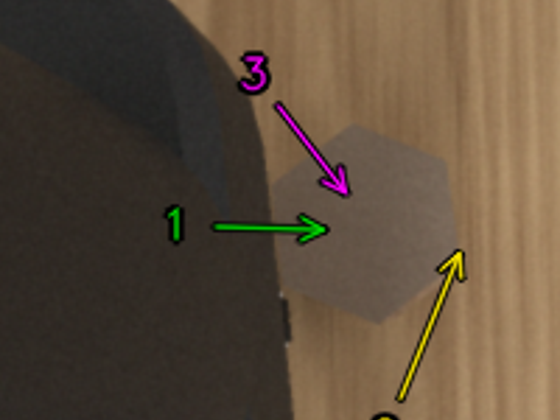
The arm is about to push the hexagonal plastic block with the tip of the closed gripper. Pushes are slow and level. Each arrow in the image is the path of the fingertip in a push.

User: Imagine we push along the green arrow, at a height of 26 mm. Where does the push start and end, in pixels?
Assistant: From (215, 226) to (323, 229)

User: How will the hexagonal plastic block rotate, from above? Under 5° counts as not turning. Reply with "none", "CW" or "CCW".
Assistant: none
